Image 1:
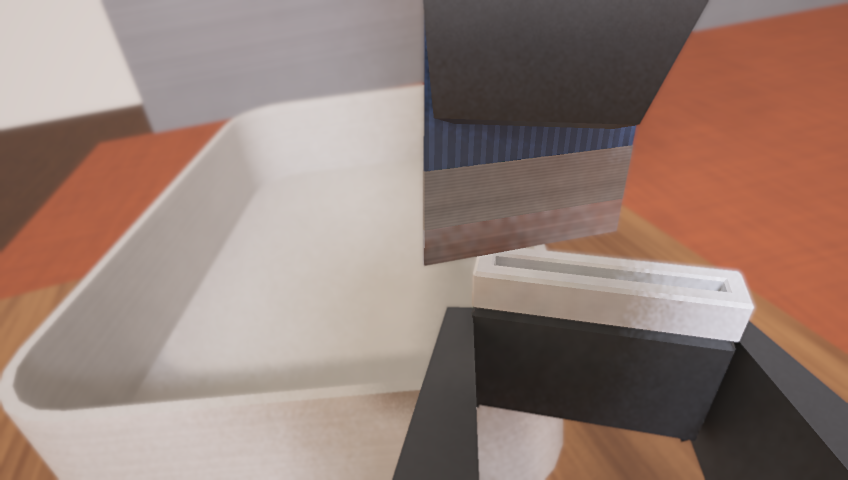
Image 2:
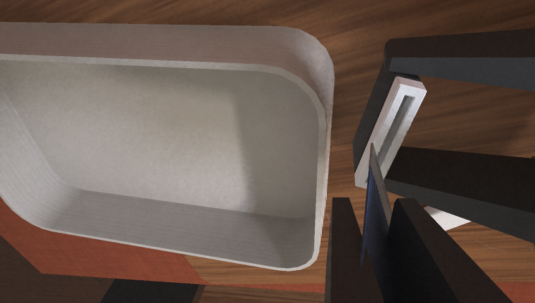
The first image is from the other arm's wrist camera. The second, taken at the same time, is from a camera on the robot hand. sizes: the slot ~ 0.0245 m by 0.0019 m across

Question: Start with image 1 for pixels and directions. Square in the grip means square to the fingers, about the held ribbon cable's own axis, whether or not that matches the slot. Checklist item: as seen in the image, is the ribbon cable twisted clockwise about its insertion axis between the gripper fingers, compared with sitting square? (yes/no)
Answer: No
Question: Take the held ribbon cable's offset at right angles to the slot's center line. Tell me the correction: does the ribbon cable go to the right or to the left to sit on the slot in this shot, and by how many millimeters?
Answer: To the right, 8.8 millimeters
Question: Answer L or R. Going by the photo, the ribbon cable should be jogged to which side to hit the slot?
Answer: R
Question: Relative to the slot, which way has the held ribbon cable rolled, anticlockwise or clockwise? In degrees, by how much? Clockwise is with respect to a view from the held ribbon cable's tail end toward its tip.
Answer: Anticlockwise, 33°
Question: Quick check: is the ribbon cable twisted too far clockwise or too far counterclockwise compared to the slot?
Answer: counterclockwise
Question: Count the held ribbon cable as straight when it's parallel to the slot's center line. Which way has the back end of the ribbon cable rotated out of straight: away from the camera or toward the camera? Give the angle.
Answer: Away from the camera, 7°
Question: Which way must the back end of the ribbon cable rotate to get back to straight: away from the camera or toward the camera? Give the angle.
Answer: Toward the camera, 7°
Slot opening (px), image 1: (606,271)
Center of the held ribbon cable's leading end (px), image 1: (525,246)
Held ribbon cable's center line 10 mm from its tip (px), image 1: (534,156)
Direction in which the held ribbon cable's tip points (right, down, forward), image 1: [0.00, 0.88, 0.48]
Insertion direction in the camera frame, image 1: [0.03, 0.81, 0.59]
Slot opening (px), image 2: (387,143)
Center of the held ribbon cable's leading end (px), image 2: (383,184)
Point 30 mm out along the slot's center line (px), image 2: (409,237)
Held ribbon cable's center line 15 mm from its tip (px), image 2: (382,225)
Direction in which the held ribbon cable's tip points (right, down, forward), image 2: [0.29, -0.50, 0.81]
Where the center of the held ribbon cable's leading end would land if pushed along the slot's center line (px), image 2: (381,175)
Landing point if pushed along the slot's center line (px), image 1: (522,272)
